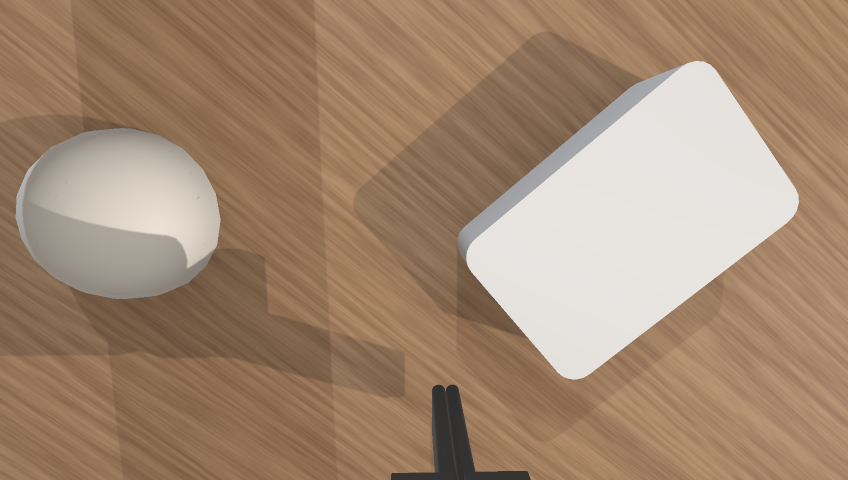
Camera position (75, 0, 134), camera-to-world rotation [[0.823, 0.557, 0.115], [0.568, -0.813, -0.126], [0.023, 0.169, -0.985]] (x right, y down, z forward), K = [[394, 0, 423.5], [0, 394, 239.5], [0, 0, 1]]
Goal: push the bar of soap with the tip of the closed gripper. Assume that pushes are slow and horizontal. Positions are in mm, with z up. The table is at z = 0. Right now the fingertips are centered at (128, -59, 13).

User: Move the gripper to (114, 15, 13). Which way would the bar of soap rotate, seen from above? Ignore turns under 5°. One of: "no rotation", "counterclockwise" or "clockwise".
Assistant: clockwise
